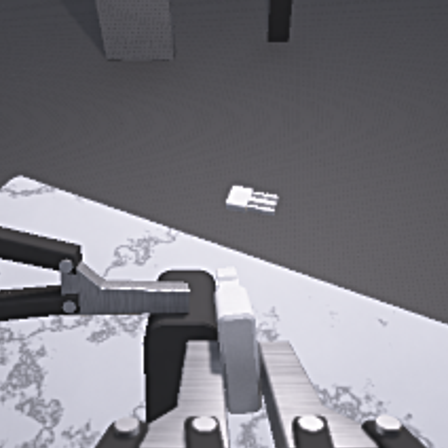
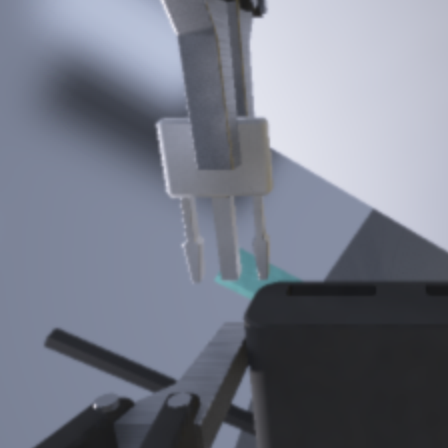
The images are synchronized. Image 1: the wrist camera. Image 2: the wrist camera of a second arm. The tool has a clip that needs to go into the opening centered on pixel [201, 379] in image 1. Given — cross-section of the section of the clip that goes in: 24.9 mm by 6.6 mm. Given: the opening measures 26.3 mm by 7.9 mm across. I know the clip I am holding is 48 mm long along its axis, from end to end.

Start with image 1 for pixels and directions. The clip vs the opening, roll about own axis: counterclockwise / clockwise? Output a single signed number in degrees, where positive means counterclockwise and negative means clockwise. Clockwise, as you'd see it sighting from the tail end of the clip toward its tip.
6
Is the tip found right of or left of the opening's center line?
Right
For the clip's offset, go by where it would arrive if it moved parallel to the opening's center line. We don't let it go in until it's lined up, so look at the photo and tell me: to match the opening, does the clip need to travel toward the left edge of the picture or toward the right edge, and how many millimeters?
Toward the left edge, 12 mm
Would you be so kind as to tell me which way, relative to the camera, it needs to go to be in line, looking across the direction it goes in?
Away from the camera
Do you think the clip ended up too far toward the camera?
Yes
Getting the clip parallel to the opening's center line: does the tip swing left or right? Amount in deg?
0 deg
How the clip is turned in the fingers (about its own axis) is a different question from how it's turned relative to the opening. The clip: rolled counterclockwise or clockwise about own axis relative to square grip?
Counterclockwise
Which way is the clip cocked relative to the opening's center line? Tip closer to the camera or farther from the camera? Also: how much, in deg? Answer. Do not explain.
0 deg
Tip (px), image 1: (228, 298)
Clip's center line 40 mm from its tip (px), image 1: (238, 353)
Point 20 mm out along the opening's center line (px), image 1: (202, 411)
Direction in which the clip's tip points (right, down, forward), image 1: [-0.01, -0.31, 0.95]
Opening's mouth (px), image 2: (331, 290)
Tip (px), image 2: (231, 277)
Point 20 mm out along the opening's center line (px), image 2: (329, 225)
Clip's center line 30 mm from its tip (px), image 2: (221, 182)
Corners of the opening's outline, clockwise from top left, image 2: (288, 284), (375, 284), (376, 296), (284, 296)
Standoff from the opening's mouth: 0 mm
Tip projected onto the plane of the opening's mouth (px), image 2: (231, 277)
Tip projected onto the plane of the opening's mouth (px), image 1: (228, 298)
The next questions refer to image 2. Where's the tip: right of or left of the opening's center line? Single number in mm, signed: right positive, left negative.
-29
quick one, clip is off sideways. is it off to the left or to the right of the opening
to the left
